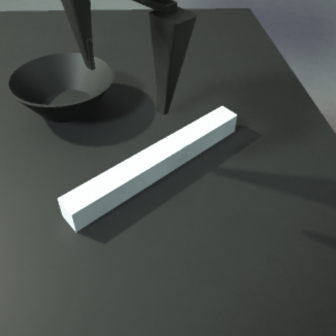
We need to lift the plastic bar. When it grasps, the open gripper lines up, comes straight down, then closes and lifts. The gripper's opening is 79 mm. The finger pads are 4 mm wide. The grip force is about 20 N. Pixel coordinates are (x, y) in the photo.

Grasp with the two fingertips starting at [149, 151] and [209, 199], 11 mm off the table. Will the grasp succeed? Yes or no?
Yes
